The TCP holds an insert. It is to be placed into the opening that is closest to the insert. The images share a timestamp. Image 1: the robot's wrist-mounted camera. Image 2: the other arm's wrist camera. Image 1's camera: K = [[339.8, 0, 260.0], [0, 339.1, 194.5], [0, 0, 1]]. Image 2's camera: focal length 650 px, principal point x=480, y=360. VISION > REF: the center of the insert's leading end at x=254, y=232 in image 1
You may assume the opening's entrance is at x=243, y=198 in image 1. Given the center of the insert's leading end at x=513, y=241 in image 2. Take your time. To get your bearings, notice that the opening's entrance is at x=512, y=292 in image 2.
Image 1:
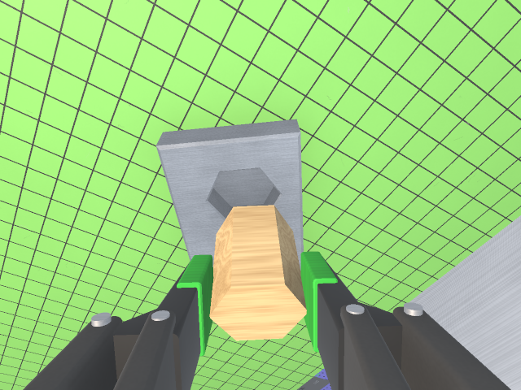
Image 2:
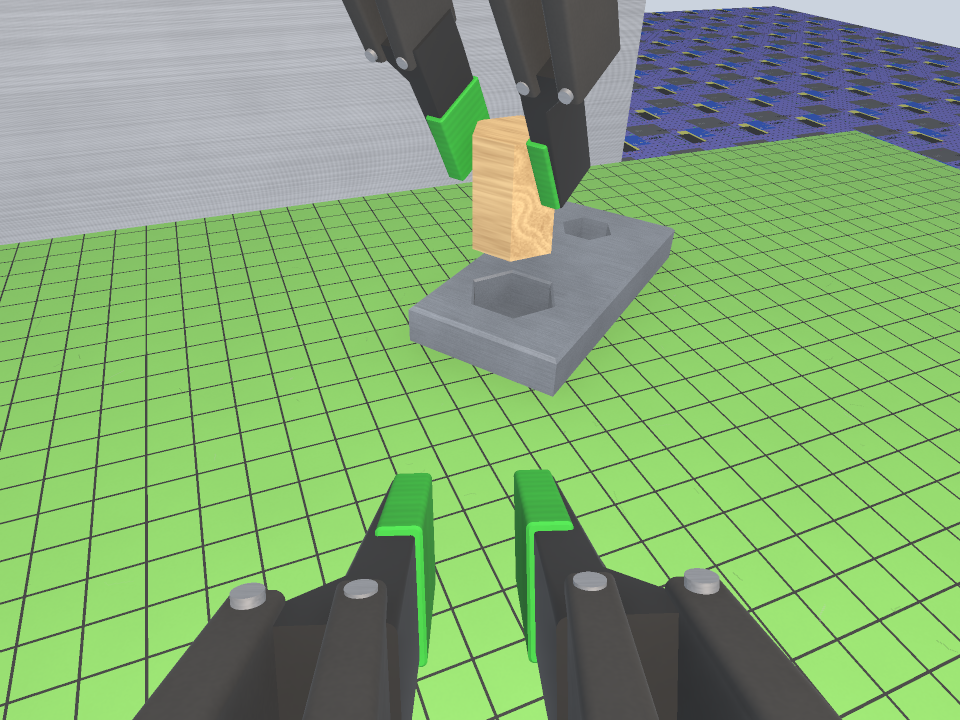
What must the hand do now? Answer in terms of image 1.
Twist the insert 4 deg counterclockwise, as seen from its rear end. Shift the insert 5.6 mm left and 6.1 mm to the near side. Then guide it straight in.
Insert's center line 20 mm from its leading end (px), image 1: x=256, y=261
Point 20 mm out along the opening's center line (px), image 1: x=243, y=221
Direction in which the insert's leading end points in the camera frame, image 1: [-0.05, -0.57, 0.82]
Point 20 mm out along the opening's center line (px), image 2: x=515, y=252
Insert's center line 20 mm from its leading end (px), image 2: x=514, y=196
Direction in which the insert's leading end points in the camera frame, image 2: [-0.01, 0.81, 0.59]
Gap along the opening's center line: 21.0 mm
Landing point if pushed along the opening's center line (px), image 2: x=510, y=283
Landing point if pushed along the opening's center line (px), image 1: x=254, y=207
